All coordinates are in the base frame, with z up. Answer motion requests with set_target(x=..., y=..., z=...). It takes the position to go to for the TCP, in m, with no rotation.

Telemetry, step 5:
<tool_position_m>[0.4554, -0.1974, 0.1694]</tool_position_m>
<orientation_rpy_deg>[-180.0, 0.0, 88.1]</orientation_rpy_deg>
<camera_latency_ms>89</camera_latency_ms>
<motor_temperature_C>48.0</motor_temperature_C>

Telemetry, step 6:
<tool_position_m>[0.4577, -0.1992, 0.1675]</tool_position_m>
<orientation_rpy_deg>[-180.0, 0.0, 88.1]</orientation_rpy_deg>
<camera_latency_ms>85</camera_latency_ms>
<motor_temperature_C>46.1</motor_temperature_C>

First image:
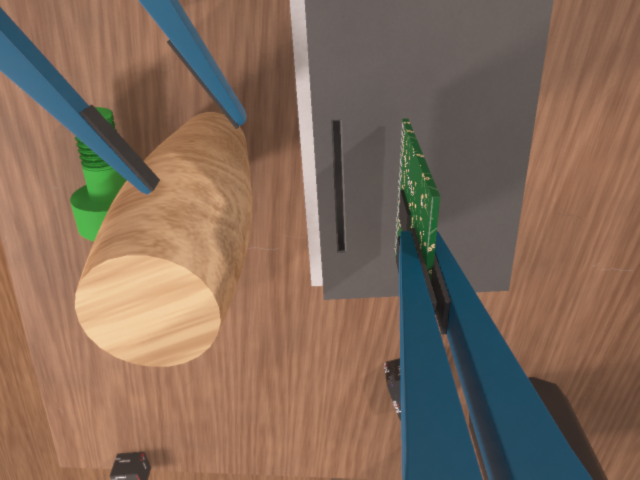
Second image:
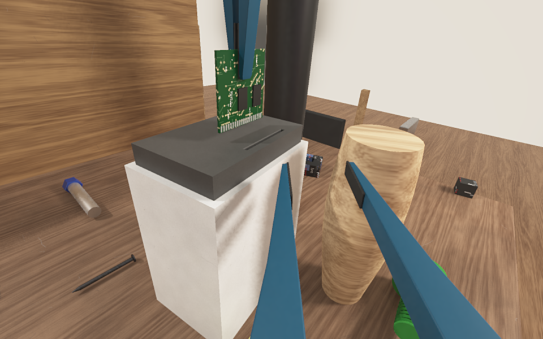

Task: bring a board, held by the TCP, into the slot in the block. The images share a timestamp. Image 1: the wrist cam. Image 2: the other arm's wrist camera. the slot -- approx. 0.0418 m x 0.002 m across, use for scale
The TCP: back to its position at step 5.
set_target(x=0.4554, y=-0.1974, z=0.1694)
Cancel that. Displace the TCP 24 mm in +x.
set_target(x=0.4817, y=-0.1992, z=0.1675)
